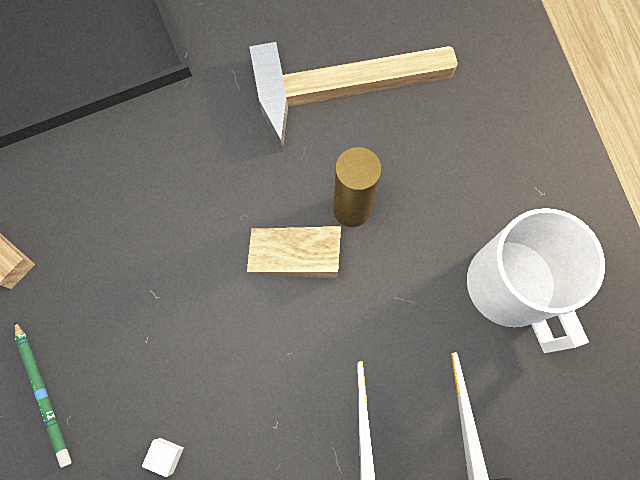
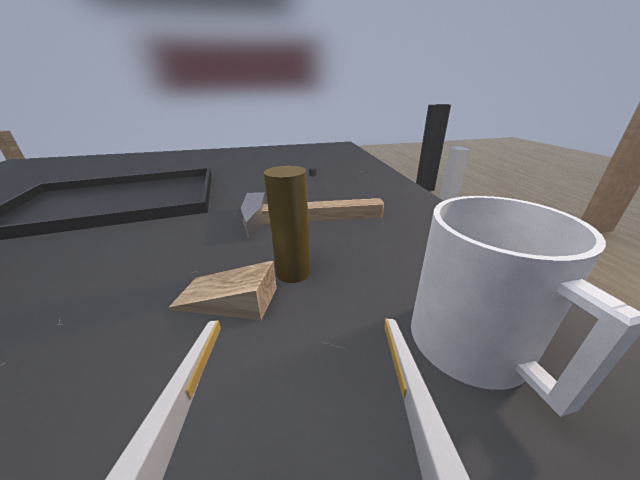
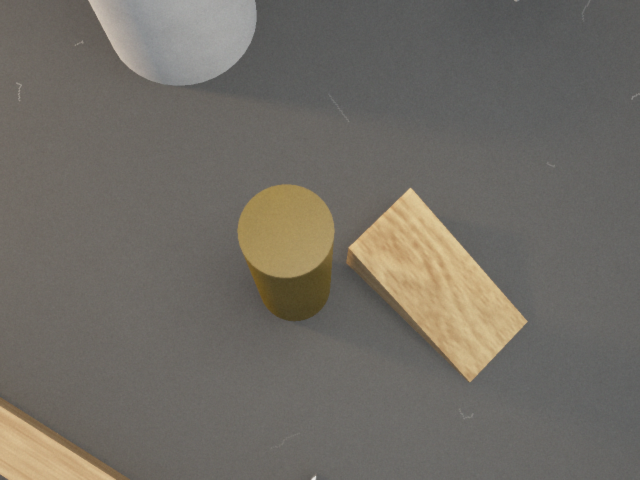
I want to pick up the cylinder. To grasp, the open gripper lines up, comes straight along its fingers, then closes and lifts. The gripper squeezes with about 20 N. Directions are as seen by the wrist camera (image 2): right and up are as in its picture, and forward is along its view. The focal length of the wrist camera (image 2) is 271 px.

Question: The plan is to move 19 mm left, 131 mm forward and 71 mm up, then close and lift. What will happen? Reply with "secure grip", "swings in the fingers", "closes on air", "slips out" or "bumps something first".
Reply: secure grip

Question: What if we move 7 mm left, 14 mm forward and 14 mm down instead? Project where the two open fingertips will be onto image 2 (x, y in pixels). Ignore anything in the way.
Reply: [216, 344] and [364, 342]

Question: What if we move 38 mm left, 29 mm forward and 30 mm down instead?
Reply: [169, 363] and [301, 362]

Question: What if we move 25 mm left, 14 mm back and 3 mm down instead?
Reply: [139, 344] and [326, 342]

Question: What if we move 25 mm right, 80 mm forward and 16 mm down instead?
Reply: [294, 312] and [392, 311]

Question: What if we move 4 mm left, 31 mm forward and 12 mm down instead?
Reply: [234, 328] and [364, 326]

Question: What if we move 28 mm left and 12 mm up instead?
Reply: [154, 296] and [318, 294]

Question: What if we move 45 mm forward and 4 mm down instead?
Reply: [247, 307] and [366, 306]

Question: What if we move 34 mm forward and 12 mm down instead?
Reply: [242, 326] and [370, 325]
